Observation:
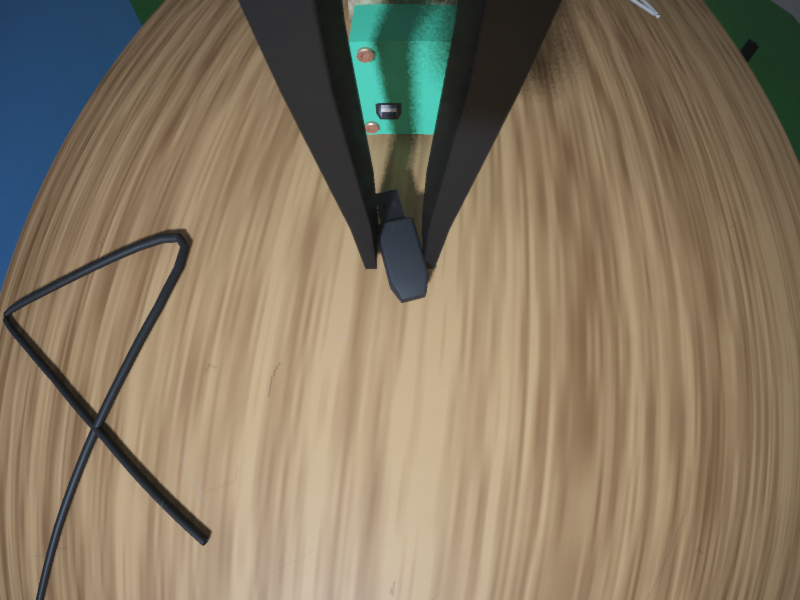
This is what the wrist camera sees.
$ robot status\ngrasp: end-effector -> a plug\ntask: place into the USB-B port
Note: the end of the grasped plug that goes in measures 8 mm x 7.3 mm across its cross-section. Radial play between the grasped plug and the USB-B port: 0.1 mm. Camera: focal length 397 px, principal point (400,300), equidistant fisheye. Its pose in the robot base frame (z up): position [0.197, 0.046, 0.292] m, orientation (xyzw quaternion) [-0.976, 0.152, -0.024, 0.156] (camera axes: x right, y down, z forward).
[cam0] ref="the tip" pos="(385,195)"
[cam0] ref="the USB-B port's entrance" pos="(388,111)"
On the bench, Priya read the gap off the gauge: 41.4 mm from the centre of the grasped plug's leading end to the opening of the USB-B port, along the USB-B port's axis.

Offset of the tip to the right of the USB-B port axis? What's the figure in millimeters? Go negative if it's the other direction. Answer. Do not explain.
-0.5

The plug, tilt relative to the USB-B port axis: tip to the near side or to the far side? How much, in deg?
Near side, 7°

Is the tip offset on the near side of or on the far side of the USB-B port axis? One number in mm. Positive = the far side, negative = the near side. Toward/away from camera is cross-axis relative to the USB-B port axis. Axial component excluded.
0.9
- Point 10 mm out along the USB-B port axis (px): (388,128)

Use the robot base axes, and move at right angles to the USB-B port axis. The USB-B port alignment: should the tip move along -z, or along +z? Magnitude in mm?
+z, 0.9 mm
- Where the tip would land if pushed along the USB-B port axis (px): (387,112)
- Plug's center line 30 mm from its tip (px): (407,274)

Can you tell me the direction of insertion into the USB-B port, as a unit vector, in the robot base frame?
[0.30, 0.95, 0.00]

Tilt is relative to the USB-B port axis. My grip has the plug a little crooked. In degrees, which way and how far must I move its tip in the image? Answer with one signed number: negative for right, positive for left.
-15°

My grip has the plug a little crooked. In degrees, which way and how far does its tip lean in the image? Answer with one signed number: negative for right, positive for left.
15°
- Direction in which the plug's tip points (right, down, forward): [-0.25, -0.95, 0.17]

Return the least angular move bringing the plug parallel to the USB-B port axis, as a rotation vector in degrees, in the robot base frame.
[-7, 2, -15]

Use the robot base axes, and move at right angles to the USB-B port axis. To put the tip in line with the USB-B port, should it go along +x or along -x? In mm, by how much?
+x, 0.5 mm

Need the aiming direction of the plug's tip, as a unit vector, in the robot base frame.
[0.05, 0.99, 0.13]
